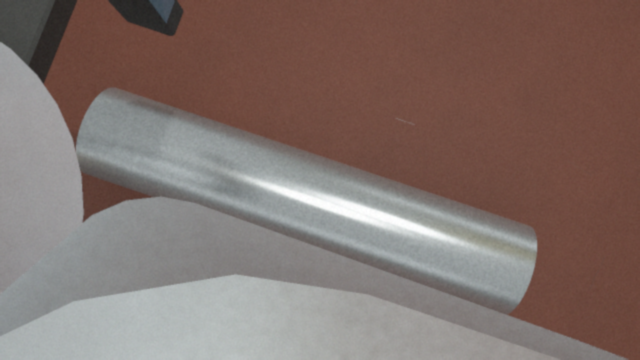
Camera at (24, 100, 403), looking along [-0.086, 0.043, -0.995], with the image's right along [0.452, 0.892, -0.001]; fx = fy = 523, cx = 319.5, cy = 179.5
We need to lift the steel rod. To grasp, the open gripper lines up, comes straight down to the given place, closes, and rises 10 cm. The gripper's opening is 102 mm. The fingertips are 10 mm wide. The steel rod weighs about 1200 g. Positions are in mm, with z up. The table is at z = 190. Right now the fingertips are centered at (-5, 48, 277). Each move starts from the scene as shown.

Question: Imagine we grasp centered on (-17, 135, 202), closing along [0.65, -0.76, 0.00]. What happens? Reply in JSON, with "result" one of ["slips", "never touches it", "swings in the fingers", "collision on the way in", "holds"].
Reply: {"result": "collision on the way in"}

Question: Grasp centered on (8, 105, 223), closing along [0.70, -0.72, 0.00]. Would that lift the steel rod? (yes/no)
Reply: no
